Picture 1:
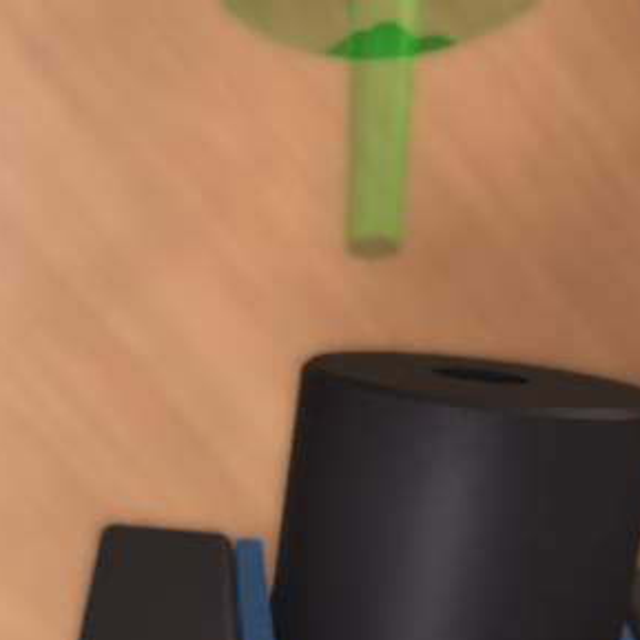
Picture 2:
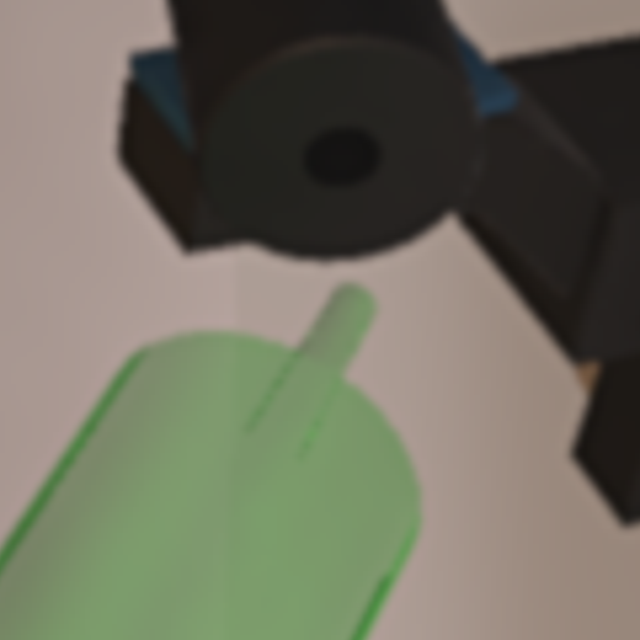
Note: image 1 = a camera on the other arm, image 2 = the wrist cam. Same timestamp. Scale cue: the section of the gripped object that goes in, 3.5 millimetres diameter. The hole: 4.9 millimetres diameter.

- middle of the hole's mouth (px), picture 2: (342, 157)
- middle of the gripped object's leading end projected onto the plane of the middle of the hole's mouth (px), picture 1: (355, 368)
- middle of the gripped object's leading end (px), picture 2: (355, 301)
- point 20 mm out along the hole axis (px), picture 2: (394, 380)

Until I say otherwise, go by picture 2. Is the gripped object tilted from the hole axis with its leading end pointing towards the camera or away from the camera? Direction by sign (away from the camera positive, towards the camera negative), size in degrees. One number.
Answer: 10.3

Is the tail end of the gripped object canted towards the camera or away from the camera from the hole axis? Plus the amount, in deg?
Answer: towards, 10.3°
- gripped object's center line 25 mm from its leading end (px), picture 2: (207, 559)
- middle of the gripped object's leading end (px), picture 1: (372, 248)

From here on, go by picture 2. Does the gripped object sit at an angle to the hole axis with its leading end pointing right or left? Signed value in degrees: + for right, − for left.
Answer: 26.2

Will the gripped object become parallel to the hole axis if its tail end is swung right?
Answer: yes
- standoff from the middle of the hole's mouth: 6.1 mm

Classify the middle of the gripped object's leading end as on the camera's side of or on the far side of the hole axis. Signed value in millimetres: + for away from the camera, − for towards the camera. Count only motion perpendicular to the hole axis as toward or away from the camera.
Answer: 6.5
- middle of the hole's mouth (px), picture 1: (479, 375)
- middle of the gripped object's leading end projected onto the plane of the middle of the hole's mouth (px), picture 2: (341, 237)
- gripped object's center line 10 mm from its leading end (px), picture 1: (381, 70)

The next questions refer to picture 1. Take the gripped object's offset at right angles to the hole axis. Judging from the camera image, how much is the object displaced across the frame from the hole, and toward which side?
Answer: 6.2 mm toward the left

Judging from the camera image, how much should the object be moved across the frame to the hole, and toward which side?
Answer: 6.2 mm toward the right
